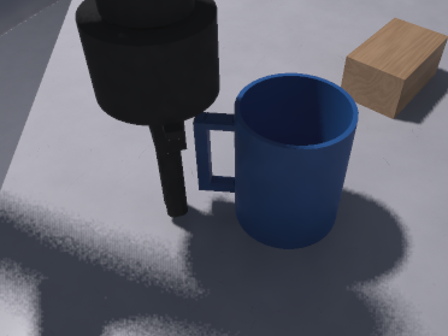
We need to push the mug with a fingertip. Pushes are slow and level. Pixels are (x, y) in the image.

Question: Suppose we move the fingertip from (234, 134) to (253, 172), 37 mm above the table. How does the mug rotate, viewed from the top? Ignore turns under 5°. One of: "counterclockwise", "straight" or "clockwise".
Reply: counterclockwise
